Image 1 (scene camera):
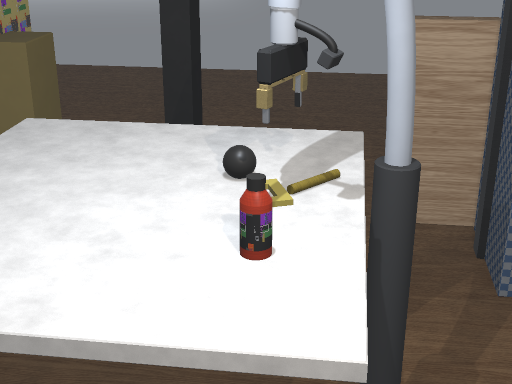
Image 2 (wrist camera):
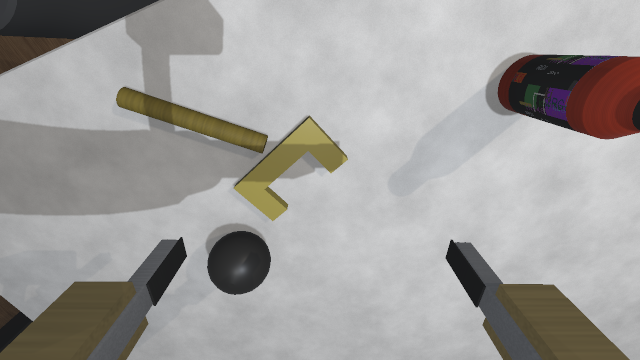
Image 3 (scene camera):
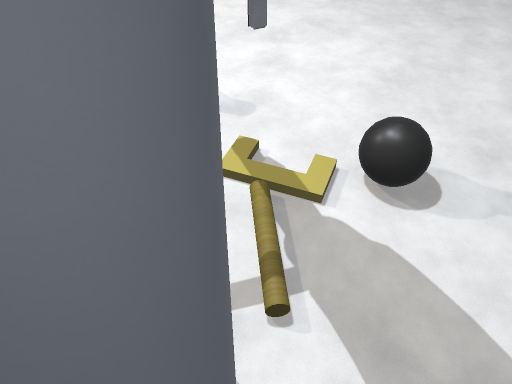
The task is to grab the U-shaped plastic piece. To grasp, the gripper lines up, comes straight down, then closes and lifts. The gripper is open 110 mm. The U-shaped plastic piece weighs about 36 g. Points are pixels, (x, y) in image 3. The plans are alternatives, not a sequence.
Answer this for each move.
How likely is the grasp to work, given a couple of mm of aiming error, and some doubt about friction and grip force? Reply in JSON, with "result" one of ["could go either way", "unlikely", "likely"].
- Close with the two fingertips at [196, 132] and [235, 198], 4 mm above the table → {"result": "unlikely"}
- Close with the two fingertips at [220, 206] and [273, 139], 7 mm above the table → {"result": "likely"}
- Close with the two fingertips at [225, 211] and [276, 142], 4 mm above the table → {"result": "likely"}
